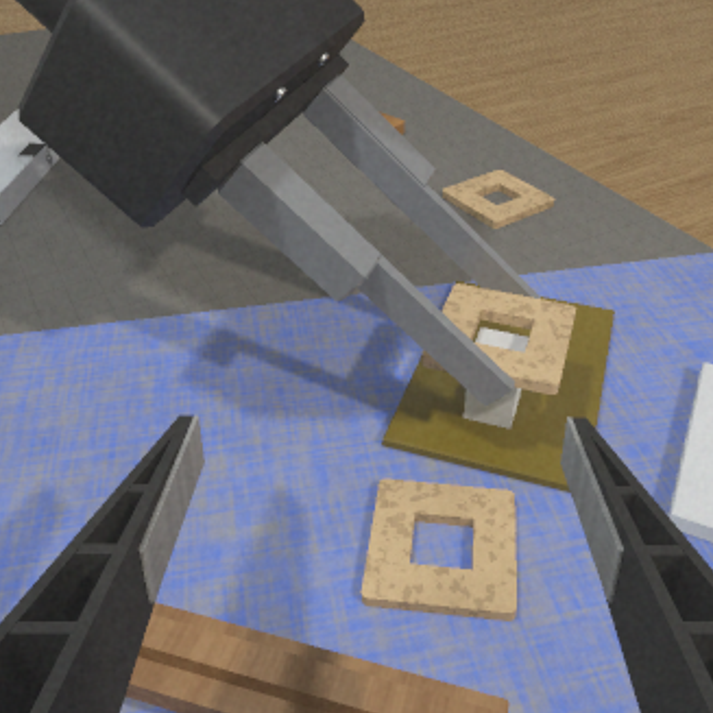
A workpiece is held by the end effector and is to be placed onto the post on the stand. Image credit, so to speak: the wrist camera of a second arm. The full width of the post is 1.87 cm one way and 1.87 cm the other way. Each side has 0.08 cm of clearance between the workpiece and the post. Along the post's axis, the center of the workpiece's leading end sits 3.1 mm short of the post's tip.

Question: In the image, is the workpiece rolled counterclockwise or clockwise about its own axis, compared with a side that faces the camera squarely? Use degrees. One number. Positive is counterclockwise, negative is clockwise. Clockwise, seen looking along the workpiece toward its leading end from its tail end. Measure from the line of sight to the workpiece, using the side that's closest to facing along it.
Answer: -7
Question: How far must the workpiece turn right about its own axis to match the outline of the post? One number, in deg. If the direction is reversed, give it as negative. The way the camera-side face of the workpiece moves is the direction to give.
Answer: 0
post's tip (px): (499, 346)
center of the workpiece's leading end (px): (501, 340)
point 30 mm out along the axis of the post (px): (508, 279)
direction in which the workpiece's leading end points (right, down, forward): [-0.02, 0.78, 0.62]
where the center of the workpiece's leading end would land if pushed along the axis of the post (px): (500, 347)
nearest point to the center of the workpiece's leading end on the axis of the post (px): (500, 340)
